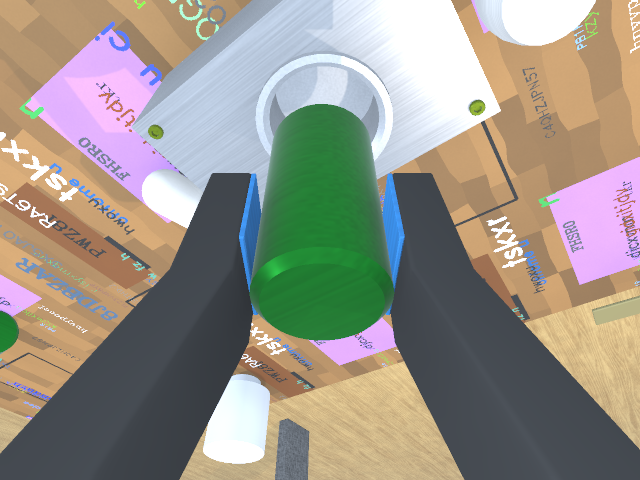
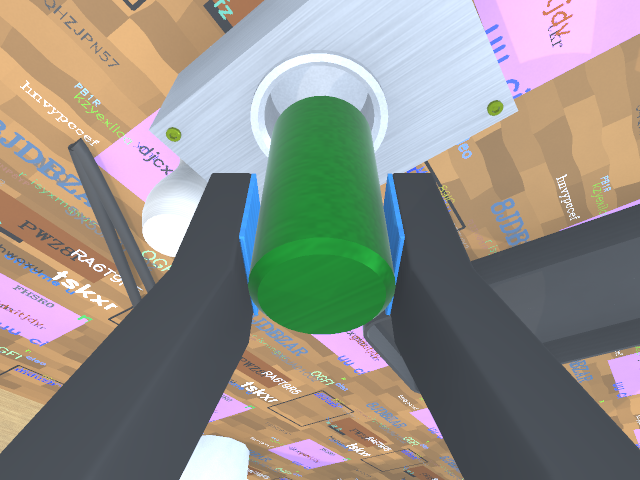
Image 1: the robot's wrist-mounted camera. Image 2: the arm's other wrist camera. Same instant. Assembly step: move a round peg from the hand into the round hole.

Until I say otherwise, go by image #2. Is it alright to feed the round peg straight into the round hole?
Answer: Yes. It's lined up and straight, so slide it straight in.
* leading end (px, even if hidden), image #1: (321, 146)
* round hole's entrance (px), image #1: (324, 124)
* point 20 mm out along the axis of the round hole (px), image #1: (323, 160)
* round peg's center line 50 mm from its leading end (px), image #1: (321, 278)
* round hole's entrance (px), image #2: (319, 123)
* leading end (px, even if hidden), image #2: (321, 139)
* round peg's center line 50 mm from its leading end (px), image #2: (321, 271)
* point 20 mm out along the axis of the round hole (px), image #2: (319, 160)
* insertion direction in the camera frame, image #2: [-0.01, -0.71, 0.70]
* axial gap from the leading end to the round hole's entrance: 11.1 mm
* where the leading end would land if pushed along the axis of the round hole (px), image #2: (321, 119)
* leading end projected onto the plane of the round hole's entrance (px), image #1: (322, 127)
